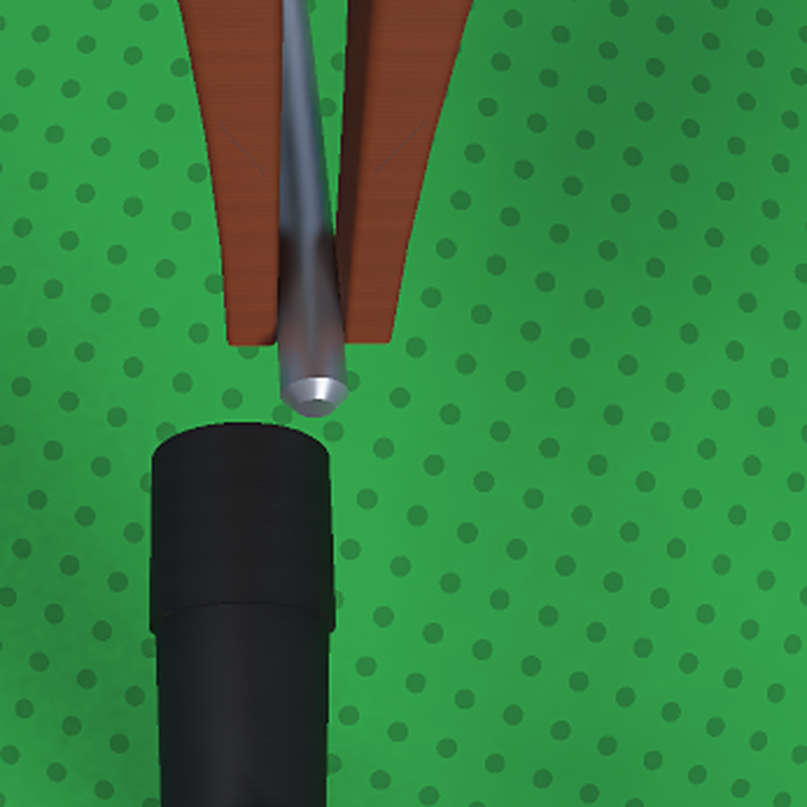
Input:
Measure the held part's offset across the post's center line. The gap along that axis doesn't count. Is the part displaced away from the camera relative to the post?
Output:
Yes

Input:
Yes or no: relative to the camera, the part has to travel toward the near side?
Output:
Yes

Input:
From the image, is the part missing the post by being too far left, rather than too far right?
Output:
Yes

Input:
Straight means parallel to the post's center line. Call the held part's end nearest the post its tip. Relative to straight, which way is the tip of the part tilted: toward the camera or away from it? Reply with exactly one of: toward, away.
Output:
toward

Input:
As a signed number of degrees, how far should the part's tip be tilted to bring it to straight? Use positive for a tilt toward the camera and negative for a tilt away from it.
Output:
-3°
